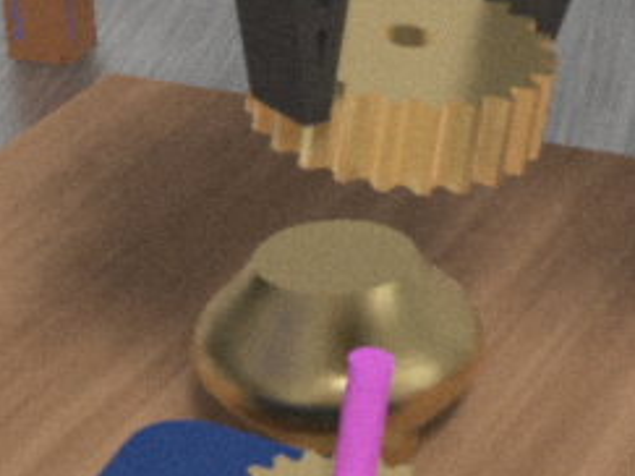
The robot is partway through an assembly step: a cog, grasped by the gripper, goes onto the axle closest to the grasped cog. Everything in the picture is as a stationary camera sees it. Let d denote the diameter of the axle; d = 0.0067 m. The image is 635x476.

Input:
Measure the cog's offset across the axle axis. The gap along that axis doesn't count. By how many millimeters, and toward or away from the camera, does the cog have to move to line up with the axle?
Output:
9.8 mm away from the camera.
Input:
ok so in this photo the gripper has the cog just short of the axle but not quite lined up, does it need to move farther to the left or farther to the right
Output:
farther to the right
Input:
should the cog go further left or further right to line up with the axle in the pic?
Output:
further right
